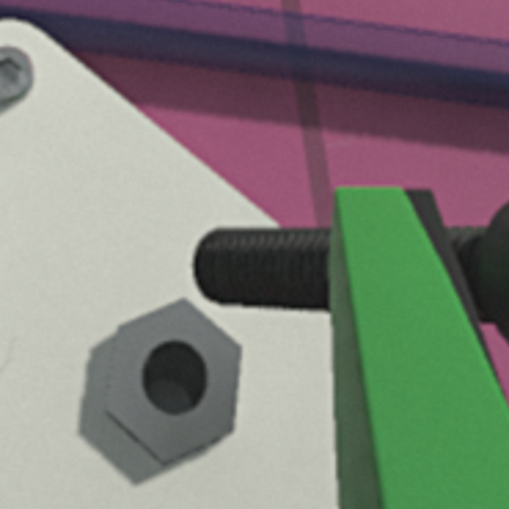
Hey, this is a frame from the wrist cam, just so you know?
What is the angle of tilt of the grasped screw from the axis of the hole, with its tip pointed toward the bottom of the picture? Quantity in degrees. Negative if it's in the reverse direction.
-11.2
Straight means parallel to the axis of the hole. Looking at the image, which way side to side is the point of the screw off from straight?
Left
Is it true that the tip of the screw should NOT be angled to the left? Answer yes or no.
yes
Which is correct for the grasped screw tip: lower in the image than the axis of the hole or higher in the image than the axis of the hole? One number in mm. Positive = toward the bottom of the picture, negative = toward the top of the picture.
-2.8
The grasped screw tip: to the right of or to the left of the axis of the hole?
Right
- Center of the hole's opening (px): (174, 377)
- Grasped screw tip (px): (219, 266)
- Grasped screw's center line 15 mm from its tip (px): (360, 270)
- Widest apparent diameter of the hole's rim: 75 px
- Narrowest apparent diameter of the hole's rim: 66 px
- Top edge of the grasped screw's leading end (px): (222, 228)
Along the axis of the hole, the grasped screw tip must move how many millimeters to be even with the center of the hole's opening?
Hard to tell when looking along the axis: about 19 to 33 mm. A look from the side would help.
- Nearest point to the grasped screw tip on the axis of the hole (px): (195, 311)
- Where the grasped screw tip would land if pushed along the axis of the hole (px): (195, 339)
